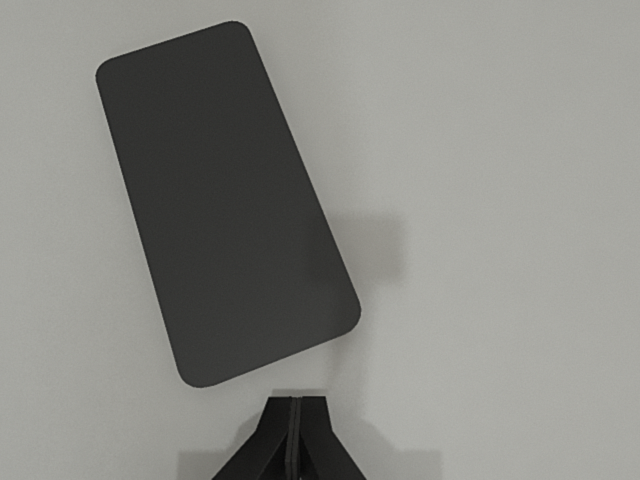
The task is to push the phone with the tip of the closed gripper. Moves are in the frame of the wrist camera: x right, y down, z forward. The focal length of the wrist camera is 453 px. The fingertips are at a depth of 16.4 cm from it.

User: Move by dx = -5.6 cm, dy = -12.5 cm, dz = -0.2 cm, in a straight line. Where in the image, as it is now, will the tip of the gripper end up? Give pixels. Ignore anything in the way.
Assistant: (140, 71)

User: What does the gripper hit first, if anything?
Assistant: The phone

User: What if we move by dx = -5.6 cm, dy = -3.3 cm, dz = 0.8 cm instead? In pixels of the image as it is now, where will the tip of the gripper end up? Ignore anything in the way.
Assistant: (150, 322)
